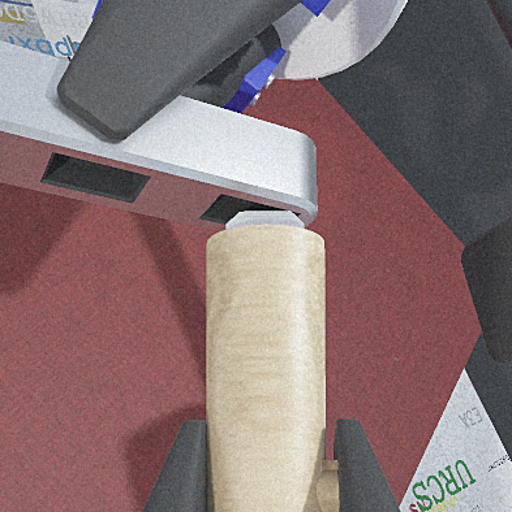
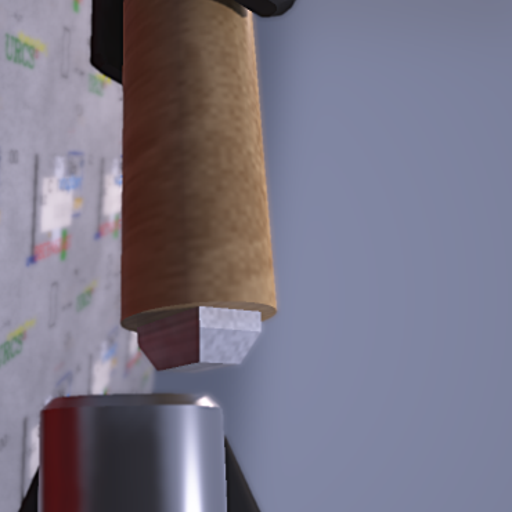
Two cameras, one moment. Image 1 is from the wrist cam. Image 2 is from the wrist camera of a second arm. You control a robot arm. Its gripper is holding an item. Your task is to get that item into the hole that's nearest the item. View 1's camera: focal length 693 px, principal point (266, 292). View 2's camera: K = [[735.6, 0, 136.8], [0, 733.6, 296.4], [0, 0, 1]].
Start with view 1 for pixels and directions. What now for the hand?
Roll the item 28.7° clockwise, as seen from its back end. Shift the item 3 mm to the left and 6 mm further from the camera. Then guide it straight in.
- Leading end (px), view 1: (265, 217)
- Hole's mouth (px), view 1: (249, 216)
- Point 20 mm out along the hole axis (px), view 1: (248, 311)
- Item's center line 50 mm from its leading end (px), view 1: (266, 497)
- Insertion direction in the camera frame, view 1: [0.00, -0.93, 0.37]
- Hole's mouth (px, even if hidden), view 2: (135, 402)
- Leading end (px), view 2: (197, 367)
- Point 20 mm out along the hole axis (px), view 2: (132, 231)
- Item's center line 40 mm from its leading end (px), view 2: (186, 48)
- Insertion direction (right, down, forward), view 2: [0.02, 0.98, -0.21]
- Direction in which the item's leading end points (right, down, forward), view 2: [0.02, 0.98, -0.21]
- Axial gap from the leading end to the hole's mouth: 4 mm
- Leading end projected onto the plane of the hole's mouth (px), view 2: (198, 401)
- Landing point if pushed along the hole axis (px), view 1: (265, 200)
